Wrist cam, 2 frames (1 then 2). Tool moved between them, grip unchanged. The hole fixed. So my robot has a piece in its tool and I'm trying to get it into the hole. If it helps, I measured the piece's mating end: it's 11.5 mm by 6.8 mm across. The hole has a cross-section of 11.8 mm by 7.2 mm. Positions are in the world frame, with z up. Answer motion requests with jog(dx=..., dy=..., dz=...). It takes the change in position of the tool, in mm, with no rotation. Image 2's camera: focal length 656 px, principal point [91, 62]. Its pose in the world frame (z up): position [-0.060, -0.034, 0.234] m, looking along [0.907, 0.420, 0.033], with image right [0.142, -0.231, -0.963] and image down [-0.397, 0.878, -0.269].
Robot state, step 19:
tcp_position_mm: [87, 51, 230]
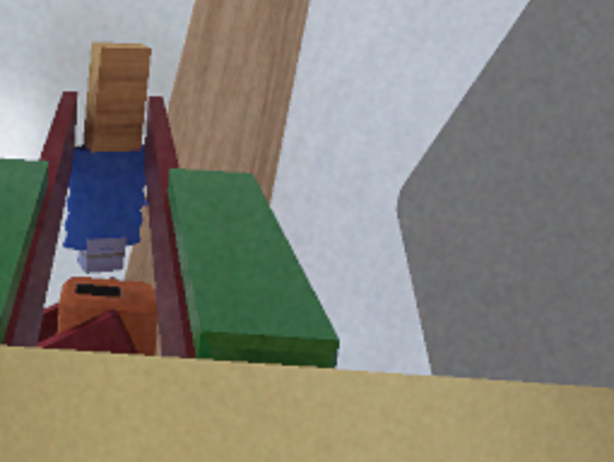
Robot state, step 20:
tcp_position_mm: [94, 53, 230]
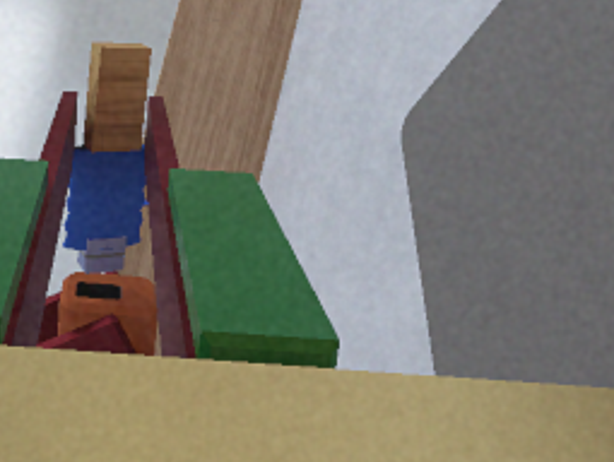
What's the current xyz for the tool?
[94, 53, 230]

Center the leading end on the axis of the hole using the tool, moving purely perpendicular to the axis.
jog(dx=-3, dy=-1, dz=0)
